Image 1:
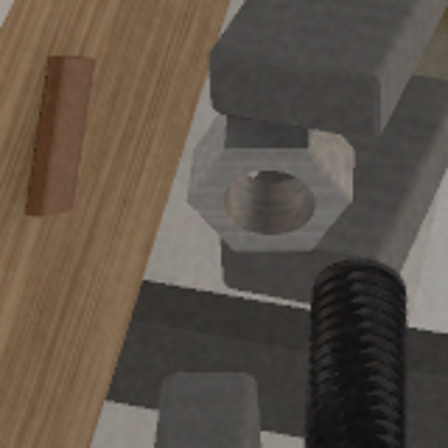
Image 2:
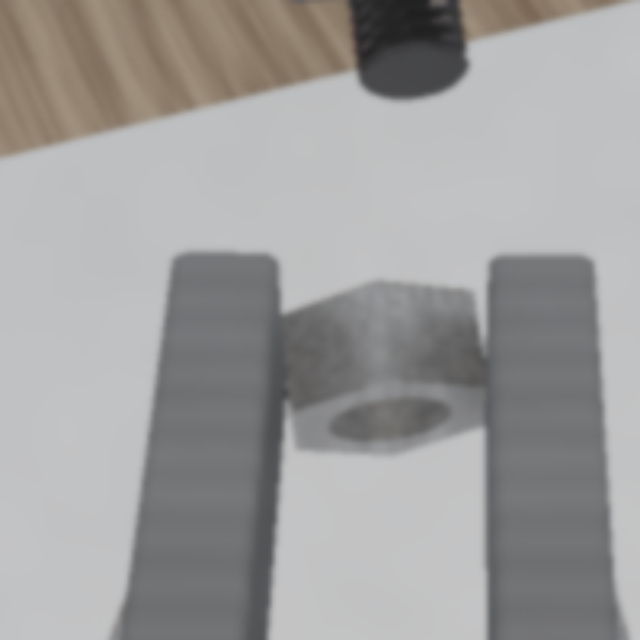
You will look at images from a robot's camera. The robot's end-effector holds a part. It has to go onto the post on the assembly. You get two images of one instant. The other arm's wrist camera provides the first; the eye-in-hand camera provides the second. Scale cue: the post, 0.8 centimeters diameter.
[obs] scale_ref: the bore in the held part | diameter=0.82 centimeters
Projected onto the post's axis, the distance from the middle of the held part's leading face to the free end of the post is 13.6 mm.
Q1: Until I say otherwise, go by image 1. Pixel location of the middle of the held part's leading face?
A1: [269, 203]
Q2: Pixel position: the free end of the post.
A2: [359, 288]
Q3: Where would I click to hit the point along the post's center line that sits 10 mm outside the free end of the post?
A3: [361, 200]
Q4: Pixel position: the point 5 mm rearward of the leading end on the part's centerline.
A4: [272, 163]
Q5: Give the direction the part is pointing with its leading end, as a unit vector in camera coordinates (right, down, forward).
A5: [0.00, 0.63, -0.78]
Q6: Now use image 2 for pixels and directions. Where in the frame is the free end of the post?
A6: [414, 75]
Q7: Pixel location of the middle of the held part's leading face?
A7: [379, 320]
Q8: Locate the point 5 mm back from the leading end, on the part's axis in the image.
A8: [387, 393]
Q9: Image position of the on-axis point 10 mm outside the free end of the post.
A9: [432, 211]
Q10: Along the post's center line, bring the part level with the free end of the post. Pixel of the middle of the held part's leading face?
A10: [358, 137]
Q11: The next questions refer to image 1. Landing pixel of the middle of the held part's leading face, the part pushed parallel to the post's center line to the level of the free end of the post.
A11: [259, 321]
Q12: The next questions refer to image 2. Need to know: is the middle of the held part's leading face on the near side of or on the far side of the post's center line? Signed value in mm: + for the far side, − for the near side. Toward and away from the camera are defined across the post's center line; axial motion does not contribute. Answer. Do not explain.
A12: 8
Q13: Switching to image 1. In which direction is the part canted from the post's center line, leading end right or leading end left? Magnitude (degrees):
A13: 0°
